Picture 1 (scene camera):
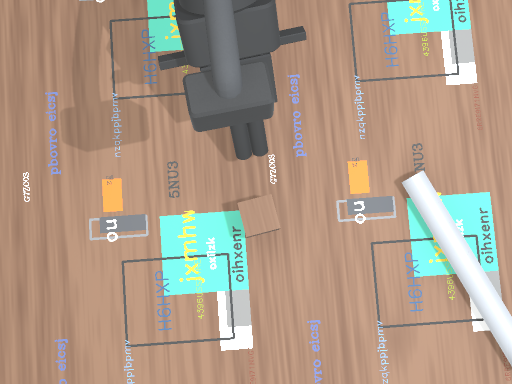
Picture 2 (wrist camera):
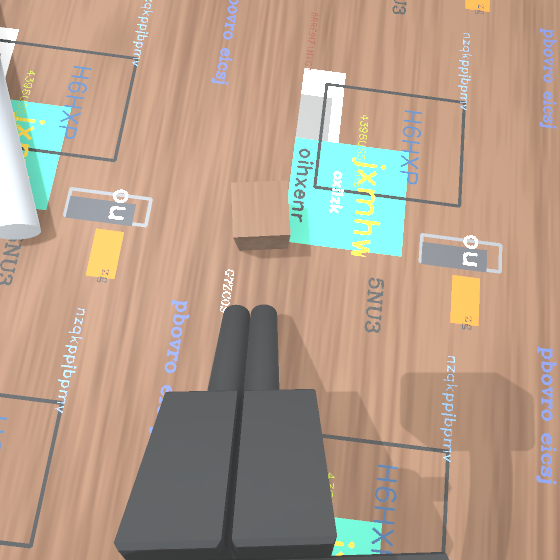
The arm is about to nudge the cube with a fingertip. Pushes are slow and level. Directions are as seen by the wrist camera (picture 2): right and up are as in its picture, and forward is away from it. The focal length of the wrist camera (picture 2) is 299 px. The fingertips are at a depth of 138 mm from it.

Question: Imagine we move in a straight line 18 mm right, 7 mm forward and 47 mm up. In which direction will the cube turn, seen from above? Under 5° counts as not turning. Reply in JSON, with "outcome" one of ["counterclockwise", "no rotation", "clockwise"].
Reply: {"outcome": "counterclockwise"}
